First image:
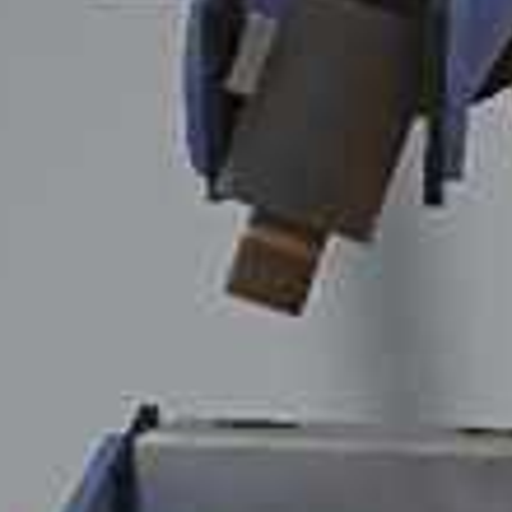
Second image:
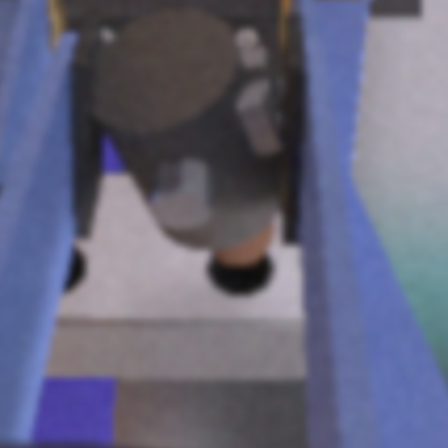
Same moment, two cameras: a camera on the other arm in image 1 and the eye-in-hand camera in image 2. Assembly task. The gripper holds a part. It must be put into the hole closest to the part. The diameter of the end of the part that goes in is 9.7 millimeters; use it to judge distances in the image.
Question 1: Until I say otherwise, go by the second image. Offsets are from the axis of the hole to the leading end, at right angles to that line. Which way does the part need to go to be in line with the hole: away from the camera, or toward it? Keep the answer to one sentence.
It needs to go away from the camera.

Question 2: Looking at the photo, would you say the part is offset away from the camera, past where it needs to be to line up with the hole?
No

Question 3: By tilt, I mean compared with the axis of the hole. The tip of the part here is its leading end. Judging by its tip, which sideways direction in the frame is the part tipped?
Right

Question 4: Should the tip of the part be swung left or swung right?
It should be swung left.
